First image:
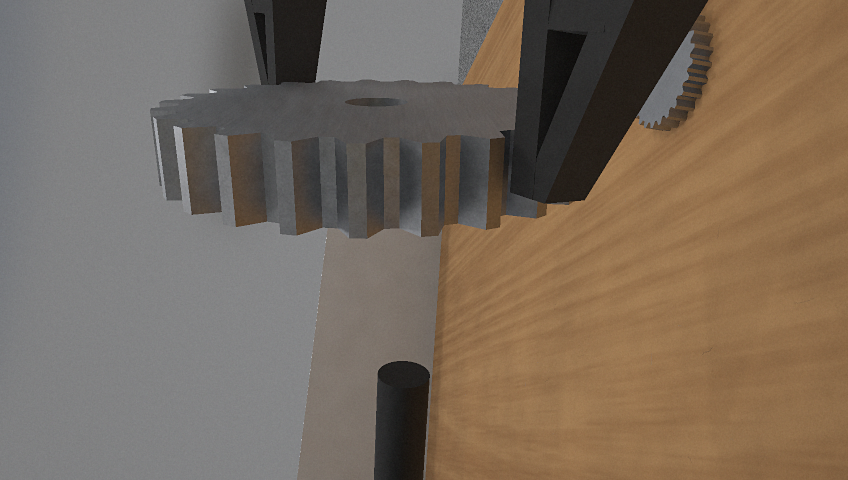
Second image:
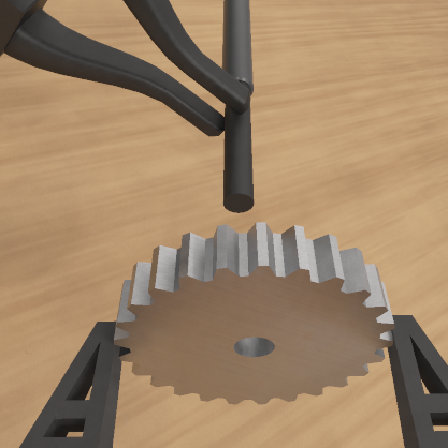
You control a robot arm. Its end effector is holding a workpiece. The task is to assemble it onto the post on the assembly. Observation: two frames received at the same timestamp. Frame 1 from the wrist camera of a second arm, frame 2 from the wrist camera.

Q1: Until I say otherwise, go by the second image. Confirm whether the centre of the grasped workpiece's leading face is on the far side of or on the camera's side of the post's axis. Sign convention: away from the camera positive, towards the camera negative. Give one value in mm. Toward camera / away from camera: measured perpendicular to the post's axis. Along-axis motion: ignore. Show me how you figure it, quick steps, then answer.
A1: The second image: leading end at (252, 306), post at (238, 203)
The first image: leading end at (377, 170), post at (403, 374)
Let g be the gap along the axis, d the offset away from the second image's camera, and s the offset to the right in the second image
s ≈ 2.5 mm
In the second image it looks 19.6 mm out along the axis: 0.78 g + 0.63 d - 0.01 s = 19.6
In the first image it looks -4.5 mm across the axis (right is positive): 0.81 d - 0.58 s = -4.5
Solving: g = 28.2 mm, d = -3.8 mm
So: -3.8
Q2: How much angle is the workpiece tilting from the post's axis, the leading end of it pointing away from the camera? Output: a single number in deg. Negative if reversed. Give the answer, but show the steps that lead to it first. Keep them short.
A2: Leading end at (252, 306)
10 mm back along its center line: (254, 356)
If it were straight, that would be at (253, 357)
The difference has a component of 1.1 px towards the camera
At about 2.42 px/mm, that's 1.1 / 2.42 = 0.5 mm
Its back end leans asin(0.5 / 10) = 3° that way, so its leading end points away from the camera
So: 3
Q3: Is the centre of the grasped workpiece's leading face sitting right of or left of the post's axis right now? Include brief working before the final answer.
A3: Leading end at (252, 306), post at (238, 203)
Gap along the axis ≈ 28.3 mm
Pushed straight on, it lands at (249, 192)
Its miss has a component of 11.0 px right
Scale that way ≈ 4.33 px/mm
Offset = 11.0 / 4.33 = 2.5 mm
So: right
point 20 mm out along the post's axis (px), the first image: (410, 236)
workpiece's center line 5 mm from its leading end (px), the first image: (376, 129)
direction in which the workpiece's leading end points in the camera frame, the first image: [-0.01, 0.94, 0.34]
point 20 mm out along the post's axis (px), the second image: (239, 278)
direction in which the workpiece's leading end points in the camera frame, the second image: [-0.01, -0.67, 0.74]
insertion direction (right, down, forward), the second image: [0.00, -0.71, 0.71]
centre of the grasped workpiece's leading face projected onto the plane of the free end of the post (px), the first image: (370, 372)
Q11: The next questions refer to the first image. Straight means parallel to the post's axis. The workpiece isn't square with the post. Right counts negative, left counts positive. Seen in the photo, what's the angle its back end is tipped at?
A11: 2°
